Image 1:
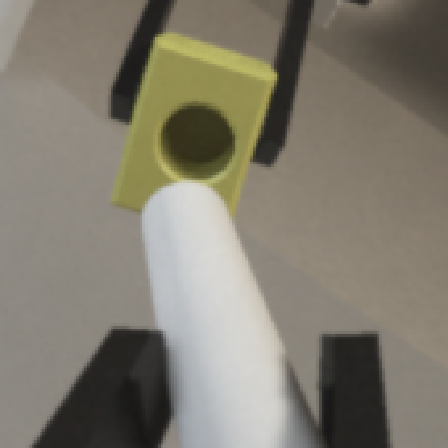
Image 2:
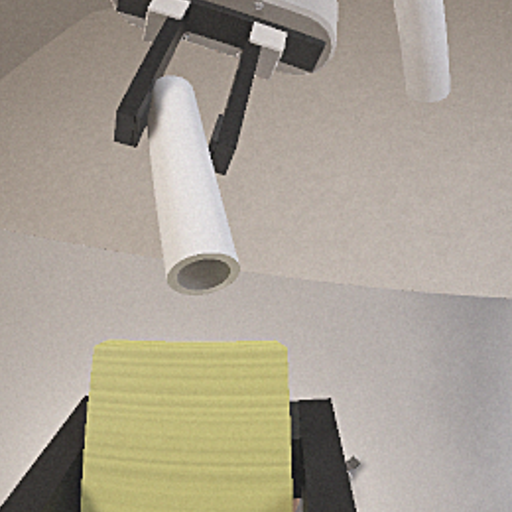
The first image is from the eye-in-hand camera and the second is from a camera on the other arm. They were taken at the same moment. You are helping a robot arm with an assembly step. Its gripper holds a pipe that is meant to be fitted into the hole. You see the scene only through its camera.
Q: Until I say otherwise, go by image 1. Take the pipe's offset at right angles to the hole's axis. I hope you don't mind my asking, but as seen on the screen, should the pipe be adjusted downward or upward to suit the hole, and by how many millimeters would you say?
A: Upward, 14 mm

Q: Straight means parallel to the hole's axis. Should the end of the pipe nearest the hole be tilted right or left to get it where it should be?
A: right

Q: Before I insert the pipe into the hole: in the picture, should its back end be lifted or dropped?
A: Lifted

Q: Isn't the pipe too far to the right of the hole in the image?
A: No

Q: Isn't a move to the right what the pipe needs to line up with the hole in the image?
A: Yes
